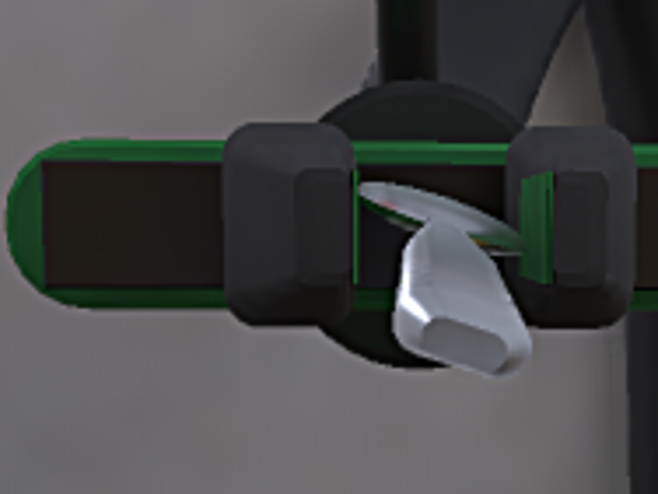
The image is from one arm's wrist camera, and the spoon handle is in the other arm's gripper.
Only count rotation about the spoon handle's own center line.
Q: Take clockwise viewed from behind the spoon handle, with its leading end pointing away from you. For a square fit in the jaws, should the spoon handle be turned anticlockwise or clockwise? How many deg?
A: Clockwise, 18 degrees
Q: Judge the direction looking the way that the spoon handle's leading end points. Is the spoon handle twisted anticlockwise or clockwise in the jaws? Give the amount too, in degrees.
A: Anticlockwise, 18 degrees
